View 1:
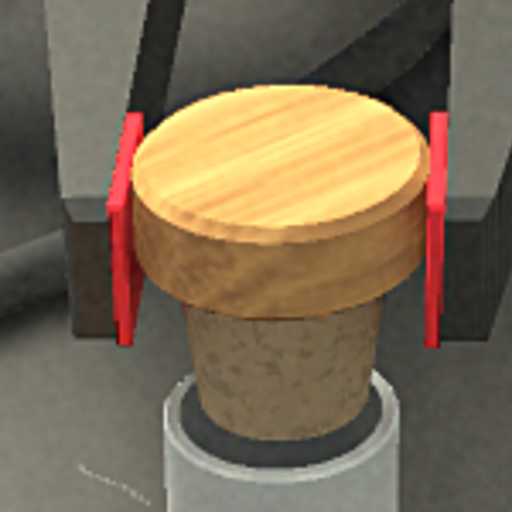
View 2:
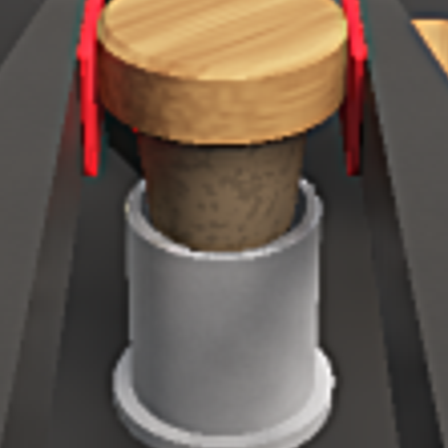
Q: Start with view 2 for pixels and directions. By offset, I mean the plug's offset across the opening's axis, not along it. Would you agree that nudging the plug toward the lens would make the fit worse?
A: Yes
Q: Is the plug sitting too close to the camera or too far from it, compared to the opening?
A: Too close
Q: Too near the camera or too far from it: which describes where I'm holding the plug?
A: Too near the camera.
